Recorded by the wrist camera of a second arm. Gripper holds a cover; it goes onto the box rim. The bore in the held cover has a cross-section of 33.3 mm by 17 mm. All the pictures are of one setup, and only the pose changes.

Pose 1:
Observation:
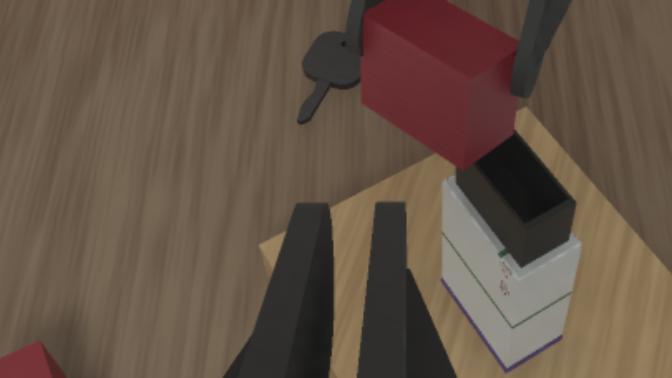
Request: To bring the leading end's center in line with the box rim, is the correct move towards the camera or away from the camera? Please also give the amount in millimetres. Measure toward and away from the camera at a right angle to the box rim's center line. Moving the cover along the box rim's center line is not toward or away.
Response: 6 mm towards
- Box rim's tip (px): (515, 172)

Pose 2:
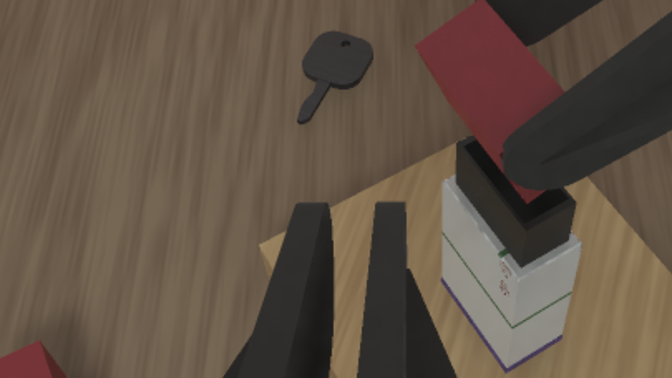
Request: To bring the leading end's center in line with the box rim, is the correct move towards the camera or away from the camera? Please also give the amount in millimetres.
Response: 2 mm away
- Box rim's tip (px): (515, 172)

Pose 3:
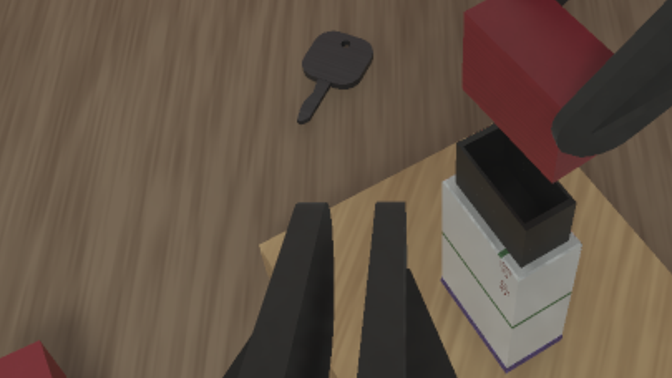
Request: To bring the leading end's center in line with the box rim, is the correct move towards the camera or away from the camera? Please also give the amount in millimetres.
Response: 3 mm towards
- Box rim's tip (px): (515, 172)

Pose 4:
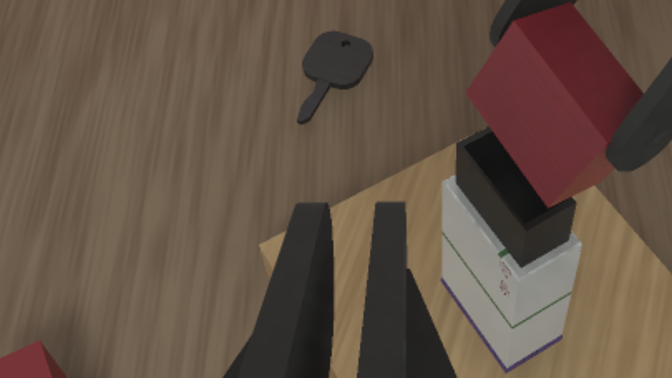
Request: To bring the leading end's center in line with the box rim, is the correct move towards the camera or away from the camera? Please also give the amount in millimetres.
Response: 1 mm away
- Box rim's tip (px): (515, 172)

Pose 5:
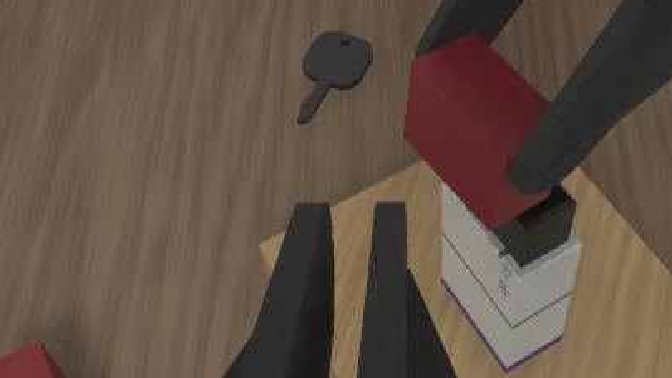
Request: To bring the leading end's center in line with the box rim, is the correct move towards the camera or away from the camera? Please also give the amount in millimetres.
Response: 4 mm away
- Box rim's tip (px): (515, 172)

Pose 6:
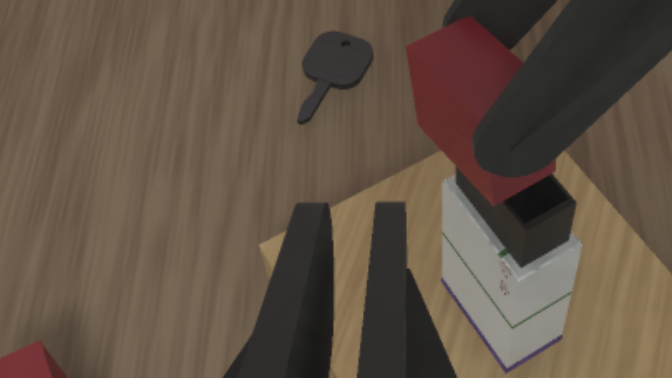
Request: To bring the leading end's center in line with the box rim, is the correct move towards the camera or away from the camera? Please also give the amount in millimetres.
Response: 3 mm towards
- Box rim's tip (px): (515, 172)

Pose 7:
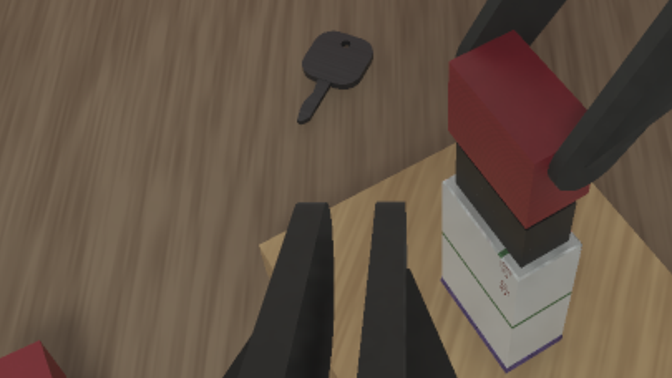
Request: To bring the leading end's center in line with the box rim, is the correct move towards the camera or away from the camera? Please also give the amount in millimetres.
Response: 0 mm
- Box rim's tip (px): (515, 172)

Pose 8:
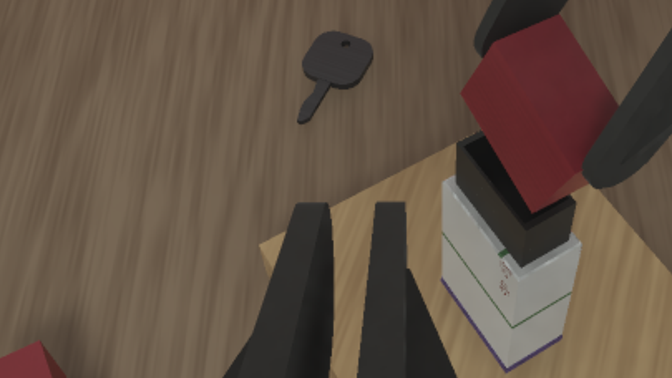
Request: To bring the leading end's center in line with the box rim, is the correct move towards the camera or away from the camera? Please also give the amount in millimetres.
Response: 3 mm towards
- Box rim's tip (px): (515, 172)
